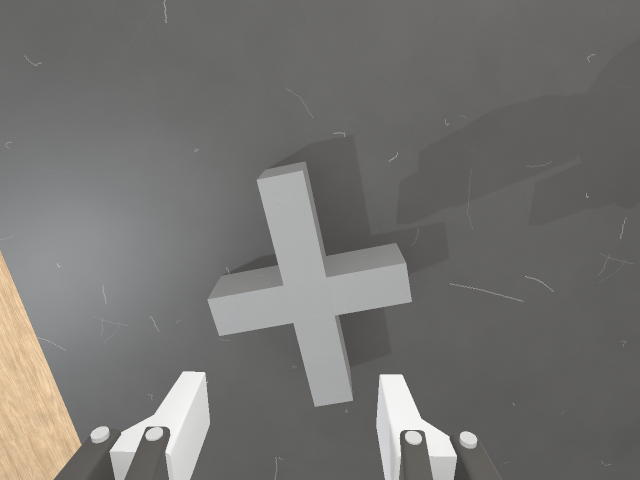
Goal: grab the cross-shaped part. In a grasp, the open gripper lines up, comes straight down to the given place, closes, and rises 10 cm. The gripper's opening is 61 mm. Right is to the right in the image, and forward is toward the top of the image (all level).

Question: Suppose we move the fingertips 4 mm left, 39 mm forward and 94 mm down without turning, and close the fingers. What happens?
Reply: It's held firmly, and lifts cleanly.
